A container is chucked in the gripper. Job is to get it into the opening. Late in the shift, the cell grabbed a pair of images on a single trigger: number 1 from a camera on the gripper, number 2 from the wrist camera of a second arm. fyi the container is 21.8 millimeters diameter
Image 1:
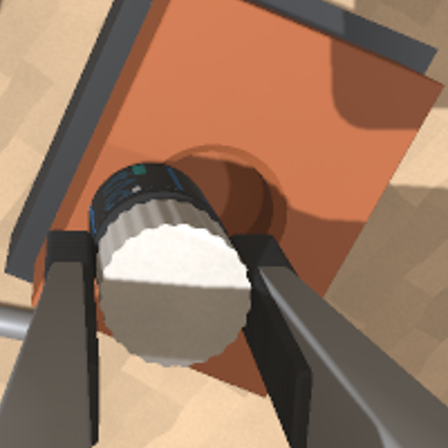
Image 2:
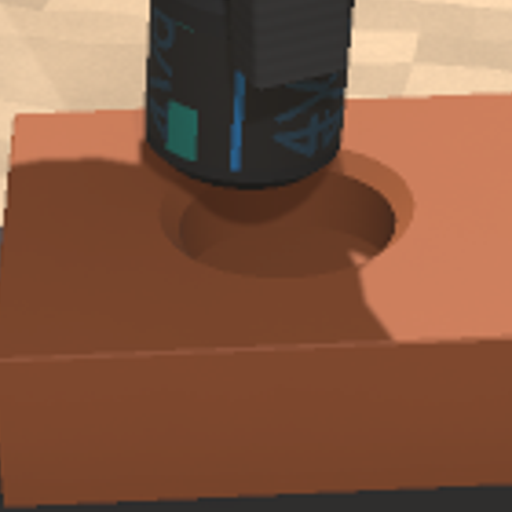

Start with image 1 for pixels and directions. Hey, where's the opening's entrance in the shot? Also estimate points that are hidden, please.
(210, 215)
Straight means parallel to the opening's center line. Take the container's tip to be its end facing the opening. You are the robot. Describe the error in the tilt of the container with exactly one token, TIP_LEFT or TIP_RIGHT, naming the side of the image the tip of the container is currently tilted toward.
TIP_LEFT
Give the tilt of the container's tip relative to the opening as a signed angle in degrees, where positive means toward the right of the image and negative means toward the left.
-3°
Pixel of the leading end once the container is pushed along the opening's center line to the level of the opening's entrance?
(146, 215)
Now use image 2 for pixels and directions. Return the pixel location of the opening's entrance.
(286, 208)
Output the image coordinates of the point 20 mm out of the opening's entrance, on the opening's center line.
(280, 44)
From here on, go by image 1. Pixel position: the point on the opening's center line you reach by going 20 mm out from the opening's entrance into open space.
(233, 267)
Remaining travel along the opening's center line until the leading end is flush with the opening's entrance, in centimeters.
0.1 cm
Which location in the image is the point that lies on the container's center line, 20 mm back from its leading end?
(160, 256)
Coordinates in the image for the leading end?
(147, 218)
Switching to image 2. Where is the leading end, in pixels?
(241, 150)
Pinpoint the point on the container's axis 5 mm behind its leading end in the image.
(244, 110)
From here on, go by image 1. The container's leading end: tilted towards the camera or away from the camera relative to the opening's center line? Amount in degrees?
6° away
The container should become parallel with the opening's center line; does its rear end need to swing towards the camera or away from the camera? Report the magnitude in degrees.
6° away
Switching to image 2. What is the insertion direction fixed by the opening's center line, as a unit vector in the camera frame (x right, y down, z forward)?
[0.03, 0.85, 0.53]
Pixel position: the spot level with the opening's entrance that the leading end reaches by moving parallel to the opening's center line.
(242, 159)
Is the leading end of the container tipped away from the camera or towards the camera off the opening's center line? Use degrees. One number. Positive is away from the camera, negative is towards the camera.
-2
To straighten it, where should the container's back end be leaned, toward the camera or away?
It should be leaned toward the camera.
